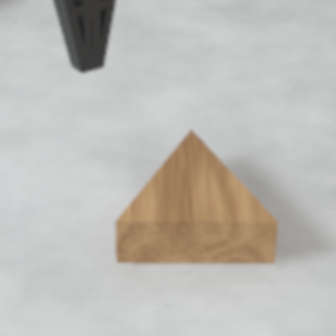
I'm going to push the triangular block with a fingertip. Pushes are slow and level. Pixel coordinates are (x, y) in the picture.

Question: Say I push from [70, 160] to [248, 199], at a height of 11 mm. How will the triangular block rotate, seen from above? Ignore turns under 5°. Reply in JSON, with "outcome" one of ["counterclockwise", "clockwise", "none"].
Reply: {"outcome": "clockwise"}
